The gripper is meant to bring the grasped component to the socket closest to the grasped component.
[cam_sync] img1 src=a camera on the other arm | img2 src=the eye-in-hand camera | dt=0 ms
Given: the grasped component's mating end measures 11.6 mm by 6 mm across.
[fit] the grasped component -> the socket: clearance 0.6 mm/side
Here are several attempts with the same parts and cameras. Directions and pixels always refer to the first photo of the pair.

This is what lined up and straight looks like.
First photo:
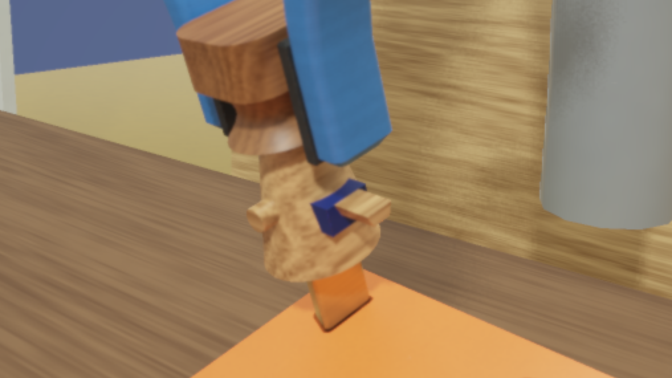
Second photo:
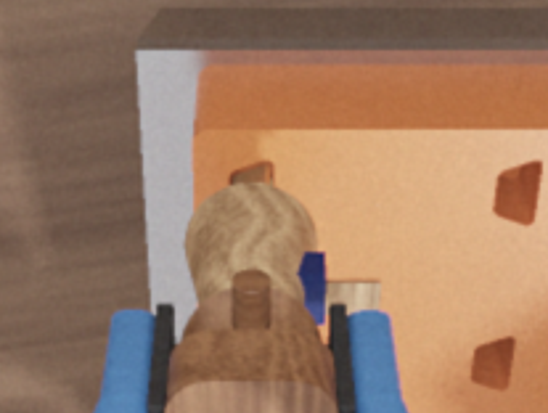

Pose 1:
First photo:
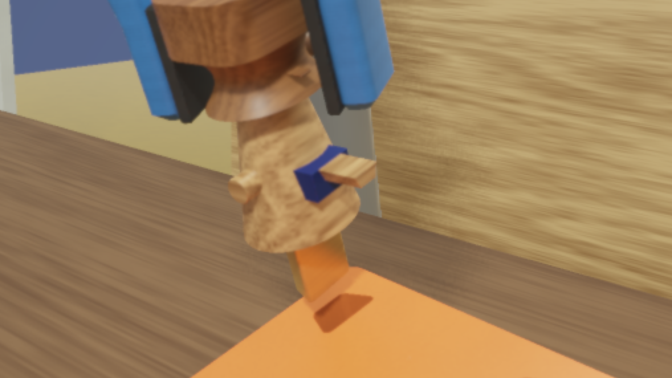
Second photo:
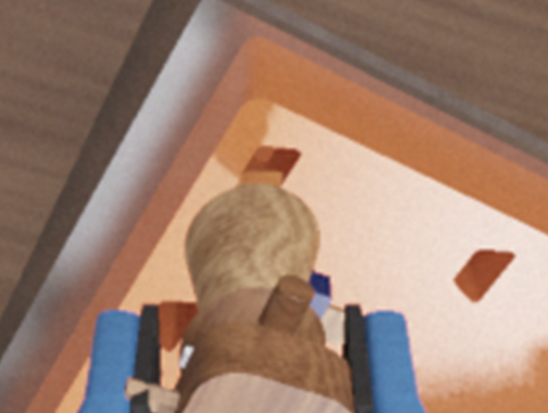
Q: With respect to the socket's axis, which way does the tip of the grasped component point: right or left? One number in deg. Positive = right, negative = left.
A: 0

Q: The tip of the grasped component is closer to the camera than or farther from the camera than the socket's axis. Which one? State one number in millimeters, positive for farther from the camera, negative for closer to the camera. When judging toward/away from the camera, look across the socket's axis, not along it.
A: 1.0

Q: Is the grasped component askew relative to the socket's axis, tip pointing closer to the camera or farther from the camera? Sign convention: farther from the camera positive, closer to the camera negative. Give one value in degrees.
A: 0
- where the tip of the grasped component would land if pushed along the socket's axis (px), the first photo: (327, 309)

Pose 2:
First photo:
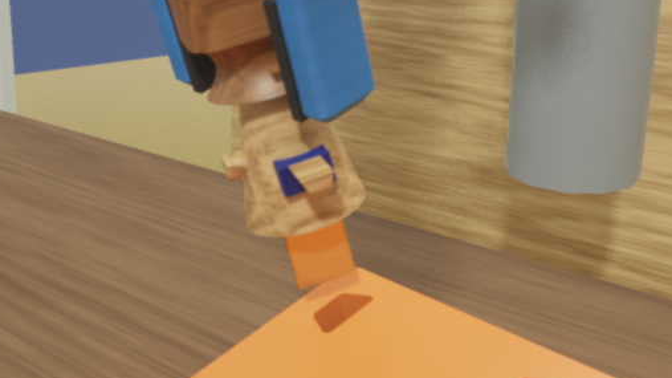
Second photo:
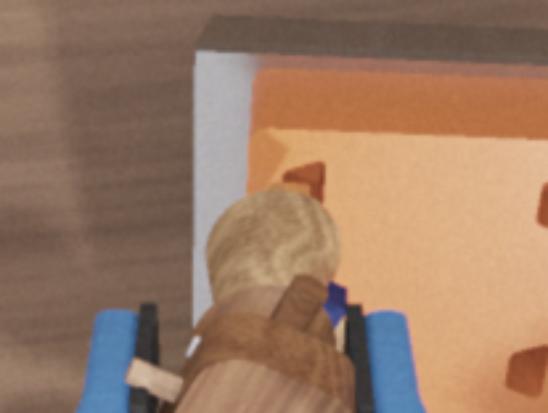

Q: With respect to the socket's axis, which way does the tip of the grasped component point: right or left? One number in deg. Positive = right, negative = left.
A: 0

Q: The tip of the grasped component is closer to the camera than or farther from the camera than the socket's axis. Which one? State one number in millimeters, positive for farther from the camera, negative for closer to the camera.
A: 4.0

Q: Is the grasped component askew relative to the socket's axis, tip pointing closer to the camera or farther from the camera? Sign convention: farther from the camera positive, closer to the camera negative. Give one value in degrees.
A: -4
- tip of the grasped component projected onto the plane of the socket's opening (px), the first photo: (330, 299)

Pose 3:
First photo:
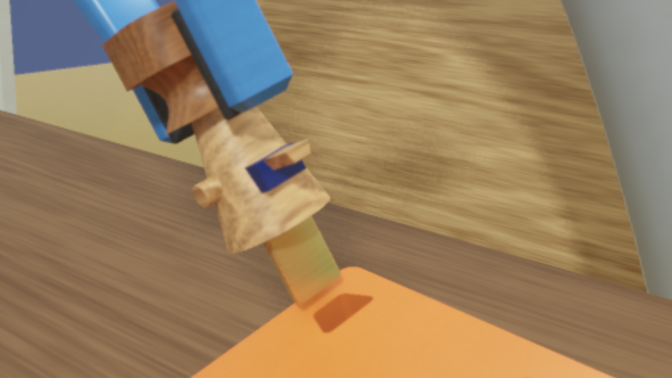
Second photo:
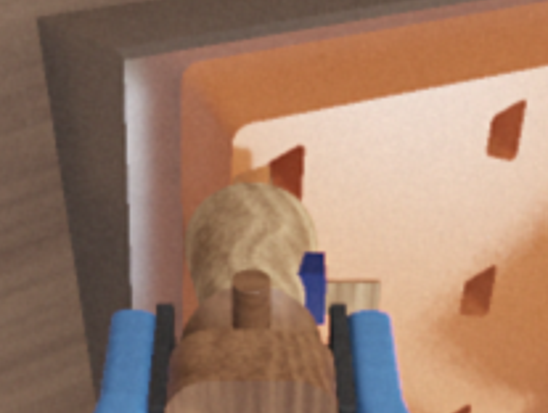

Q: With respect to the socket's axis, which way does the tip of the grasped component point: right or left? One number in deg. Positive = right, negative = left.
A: 12

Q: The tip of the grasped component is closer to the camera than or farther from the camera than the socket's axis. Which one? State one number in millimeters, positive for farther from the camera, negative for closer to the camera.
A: 5.5

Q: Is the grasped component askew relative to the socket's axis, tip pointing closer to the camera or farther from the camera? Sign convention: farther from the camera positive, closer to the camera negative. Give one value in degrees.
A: -20
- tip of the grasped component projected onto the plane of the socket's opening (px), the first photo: (316, 298)
